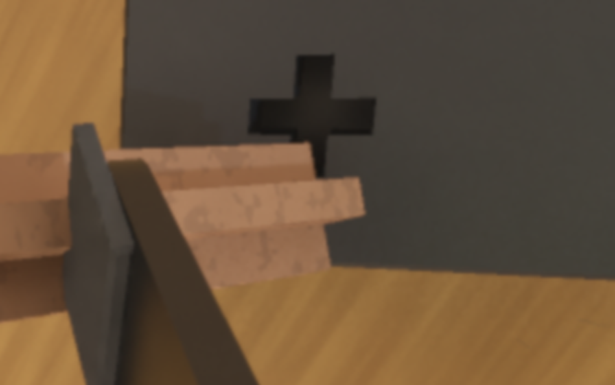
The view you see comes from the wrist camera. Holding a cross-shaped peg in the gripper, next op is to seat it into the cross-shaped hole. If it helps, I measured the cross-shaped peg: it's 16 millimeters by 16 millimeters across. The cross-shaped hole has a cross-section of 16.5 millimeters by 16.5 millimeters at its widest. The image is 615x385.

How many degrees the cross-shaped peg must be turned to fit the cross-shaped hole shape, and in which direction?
17° clockwise
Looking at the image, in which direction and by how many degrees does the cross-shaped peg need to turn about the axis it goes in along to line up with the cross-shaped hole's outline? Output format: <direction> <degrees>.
clockwise 17
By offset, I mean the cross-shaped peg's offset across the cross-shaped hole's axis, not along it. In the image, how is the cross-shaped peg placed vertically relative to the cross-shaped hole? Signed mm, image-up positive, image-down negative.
-11.0 mm
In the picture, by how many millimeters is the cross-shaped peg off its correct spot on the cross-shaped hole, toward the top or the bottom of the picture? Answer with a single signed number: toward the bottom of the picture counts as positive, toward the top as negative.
+11.0 mm
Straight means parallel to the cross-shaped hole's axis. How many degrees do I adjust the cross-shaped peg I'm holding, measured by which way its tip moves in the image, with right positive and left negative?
-31°
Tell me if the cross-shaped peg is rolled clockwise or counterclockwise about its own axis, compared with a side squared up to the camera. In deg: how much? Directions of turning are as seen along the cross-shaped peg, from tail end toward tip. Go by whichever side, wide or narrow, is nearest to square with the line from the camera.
Counterclockwise, 7°
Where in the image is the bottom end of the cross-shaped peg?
[304, 210]
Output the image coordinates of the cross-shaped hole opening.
[310, 116]
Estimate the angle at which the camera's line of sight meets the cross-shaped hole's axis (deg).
3°
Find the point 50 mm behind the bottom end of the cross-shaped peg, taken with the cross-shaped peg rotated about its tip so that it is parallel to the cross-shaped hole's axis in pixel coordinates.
[277, 277]
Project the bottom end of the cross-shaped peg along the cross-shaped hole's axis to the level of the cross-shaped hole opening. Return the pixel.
[309, 197]
